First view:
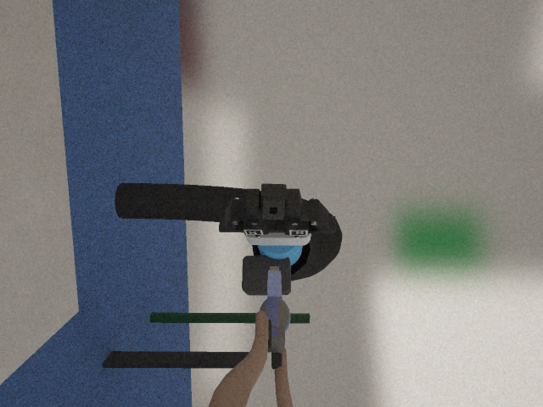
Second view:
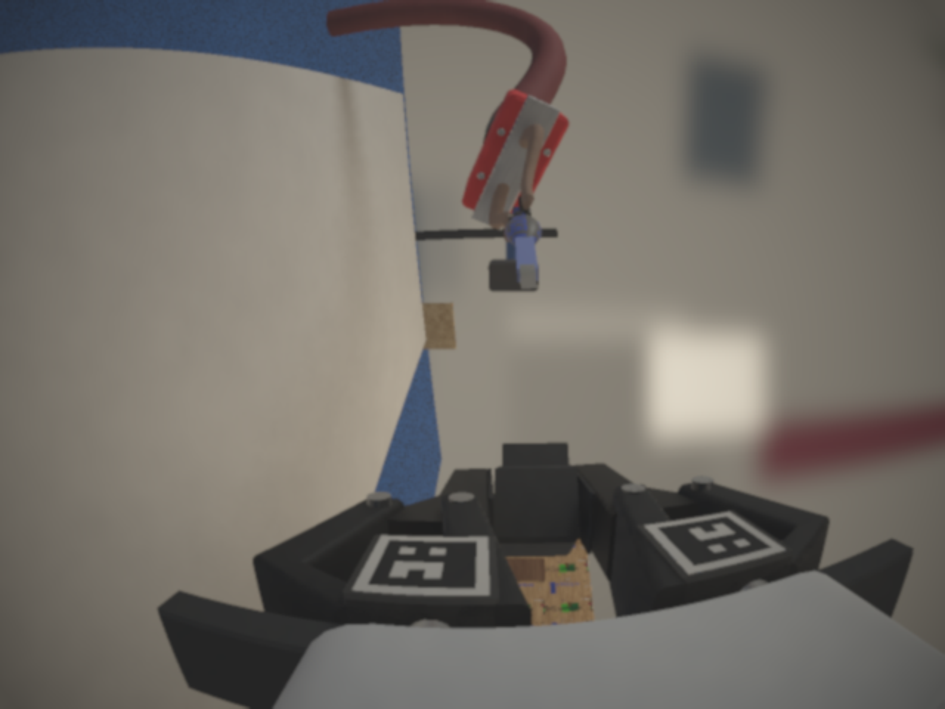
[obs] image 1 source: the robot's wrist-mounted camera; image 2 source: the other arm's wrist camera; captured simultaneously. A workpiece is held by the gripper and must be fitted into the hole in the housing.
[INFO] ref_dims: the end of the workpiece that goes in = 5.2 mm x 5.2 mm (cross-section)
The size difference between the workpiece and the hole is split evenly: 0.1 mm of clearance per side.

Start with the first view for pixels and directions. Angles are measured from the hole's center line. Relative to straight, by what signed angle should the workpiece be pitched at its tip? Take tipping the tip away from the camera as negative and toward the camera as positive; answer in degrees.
+12°
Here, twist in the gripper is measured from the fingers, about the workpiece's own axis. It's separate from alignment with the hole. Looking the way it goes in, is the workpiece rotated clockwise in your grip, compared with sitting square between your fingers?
Yes
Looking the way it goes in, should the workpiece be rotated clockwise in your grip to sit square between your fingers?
No
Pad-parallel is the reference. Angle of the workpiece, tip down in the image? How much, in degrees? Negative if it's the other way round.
0
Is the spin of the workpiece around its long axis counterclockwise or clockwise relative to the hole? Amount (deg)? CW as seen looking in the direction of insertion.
Unclear from this view: probably between 35 degrees clockwise and 3 degrees counterclockwise. I'd look again from closer, or from another side.
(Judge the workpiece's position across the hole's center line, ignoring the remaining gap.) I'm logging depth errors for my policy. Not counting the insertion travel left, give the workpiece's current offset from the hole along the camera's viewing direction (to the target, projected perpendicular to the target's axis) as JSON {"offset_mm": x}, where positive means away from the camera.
{"offset_mm": 1.5}
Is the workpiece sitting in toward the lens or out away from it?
out
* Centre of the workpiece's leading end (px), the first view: (274, 270)
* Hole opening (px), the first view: (273, 210)
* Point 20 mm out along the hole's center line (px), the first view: (273, 226)
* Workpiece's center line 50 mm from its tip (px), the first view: (274, 323)
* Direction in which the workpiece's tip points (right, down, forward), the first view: [0.00, -0.34, 0.94]
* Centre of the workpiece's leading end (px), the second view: (528, 282)
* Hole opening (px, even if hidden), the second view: (534, 456)
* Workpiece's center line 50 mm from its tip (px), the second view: (522, 225)
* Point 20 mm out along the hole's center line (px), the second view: (533, 389)
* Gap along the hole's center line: 61.8 mm
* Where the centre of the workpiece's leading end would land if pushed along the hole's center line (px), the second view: (534, 453)
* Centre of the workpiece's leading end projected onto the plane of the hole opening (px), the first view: (273, 212)
